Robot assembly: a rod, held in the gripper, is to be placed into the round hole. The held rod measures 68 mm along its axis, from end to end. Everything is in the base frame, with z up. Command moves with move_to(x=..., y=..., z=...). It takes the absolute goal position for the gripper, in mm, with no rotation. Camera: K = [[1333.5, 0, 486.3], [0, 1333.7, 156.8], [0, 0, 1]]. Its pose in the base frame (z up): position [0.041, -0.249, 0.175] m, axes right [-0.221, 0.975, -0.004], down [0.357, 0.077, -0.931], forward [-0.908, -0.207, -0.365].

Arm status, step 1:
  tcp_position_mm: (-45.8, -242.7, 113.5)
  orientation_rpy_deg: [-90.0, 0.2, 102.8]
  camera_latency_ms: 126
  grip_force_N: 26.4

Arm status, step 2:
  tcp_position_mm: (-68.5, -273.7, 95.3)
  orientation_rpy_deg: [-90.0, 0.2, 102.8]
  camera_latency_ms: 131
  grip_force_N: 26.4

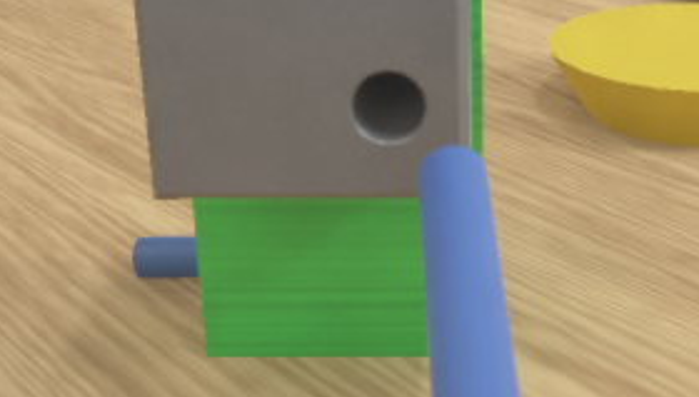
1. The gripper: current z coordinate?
95.3 mm
